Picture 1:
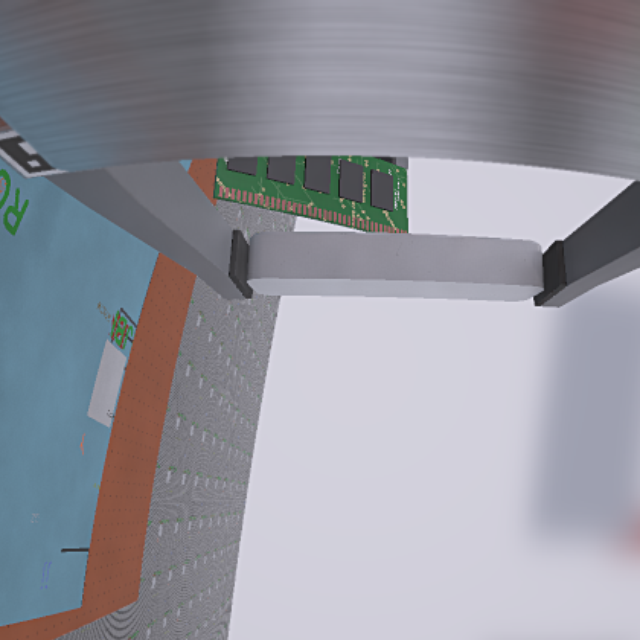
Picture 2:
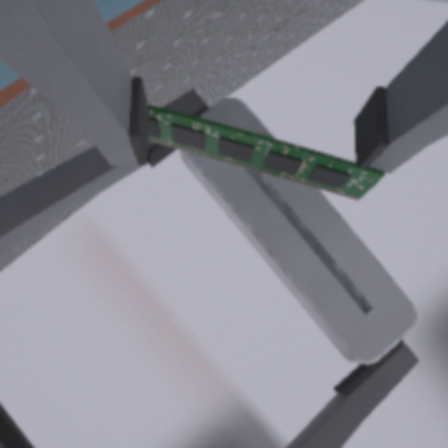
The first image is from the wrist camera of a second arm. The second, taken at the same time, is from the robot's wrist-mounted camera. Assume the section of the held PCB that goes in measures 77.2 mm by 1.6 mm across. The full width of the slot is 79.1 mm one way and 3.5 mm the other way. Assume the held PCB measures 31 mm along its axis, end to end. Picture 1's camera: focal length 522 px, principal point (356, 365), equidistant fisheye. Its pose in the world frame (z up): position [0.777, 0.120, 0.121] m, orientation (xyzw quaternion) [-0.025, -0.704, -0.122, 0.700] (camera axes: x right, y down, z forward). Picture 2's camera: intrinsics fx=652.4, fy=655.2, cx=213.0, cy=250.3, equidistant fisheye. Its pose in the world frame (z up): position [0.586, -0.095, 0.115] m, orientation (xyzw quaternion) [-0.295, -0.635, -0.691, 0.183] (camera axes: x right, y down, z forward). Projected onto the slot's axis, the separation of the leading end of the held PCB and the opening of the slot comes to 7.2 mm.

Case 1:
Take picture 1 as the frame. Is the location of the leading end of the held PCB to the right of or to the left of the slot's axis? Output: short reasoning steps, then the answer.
Leading end at (320, 220), slot at (384, 244)
Gap along the axis ≈ 7.2 mm
Pushed straight in, it lands at (319, 240)
Its miss has a component of 65.1 px to the left
Scale that way ≈ 2.94 px/mm
Offset = 65.1 / 2.94 = 22.1 mm
Final answer: Left

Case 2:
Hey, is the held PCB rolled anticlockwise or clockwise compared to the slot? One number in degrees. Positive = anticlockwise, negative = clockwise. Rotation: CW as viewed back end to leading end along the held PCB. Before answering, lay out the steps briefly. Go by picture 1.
Across its leading end, its midline runs from (218, 198) to (403, 240)
Matched to the slot, that would run from (215, 221) to (428, 223)
So it's rolled about 35° anticlockwise
Final answer: 35

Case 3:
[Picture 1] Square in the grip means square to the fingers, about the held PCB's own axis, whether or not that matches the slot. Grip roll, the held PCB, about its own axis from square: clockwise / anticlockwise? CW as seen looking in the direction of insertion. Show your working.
Across its leading end, its midline runs from (218, 198) to (403, 240)
Square in the fingers, that would run from (233, 189) to (385, 245)
So it's rolled about 15° clockwise
Final answer: Clockwise

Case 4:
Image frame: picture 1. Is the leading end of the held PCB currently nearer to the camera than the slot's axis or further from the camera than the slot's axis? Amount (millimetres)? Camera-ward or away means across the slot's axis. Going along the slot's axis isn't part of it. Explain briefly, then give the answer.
Picture 1: leading end at (320, 220), slot at (384, 244)
Picture 2: leading end at (241, 164), slot at (291, 216)
Let g be the gap along the axis, d the offset away from picture 1's camera, and s the offset to the right in picture 1
s ≈ -22.1 mm
In picture 1 it looks 8.1 mm out along the axis: 0.95 g - 0.3 d - 0.02 s = 8.1
In picture 2 it looks 4.2 mm out along the axis: 0.23 g + 0.94 d - 0.23 s = 4.2
Solving: g = 7.2 mm, d = -2.7 mm
Final answer: 2.7 mm nearer
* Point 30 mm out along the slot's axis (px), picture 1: (384, 165)
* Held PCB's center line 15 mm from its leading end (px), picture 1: (321, 180)
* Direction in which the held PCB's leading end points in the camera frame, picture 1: [-0.02, 1.00, -0.07]
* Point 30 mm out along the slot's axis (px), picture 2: (306, 196)
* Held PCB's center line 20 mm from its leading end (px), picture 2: (246, 145)
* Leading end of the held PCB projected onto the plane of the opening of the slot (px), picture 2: (240, 170)

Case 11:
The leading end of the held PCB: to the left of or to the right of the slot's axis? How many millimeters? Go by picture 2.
16.4 mm left

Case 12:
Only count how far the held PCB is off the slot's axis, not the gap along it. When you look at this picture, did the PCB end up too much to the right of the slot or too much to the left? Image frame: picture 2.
left
